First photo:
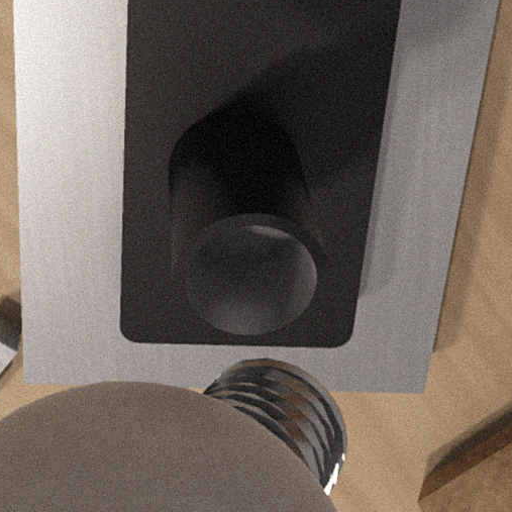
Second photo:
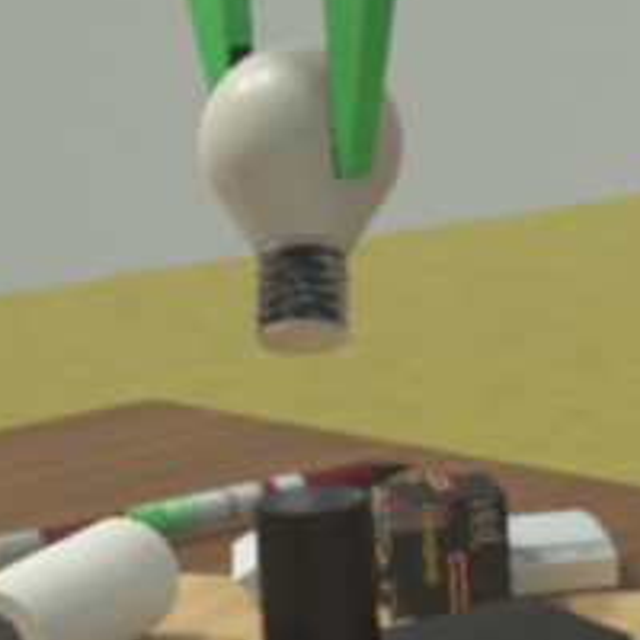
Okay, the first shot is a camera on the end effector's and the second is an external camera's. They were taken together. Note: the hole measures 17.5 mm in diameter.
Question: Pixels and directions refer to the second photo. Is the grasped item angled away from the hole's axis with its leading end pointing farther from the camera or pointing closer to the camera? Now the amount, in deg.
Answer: 29° closer

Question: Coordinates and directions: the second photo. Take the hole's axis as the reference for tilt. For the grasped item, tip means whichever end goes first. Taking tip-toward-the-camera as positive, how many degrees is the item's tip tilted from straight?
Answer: 29 degrees

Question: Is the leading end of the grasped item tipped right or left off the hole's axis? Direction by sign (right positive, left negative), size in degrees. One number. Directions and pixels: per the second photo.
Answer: -3
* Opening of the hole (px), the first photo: (251, 281)
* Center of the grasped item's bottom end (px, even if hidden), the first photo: (274, 429)
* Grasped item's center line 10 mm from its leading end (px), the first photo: (245, 468)
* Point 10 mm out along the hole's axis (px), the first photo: (258, 326)
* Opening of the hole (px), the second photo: (312, 498)
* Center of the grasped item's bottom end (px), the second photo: (303, 340)
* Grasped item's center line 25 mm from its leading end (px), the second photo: (302, 211)
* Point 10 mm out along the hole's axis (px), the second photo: (309, 444)
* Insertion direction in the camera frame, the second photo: [0.04, 0.99, 0.12]
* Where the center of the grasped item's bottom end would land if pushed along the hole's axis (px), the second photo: (313, 498)
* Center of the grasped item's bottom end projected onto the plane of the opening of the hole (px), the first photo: (251, 281)
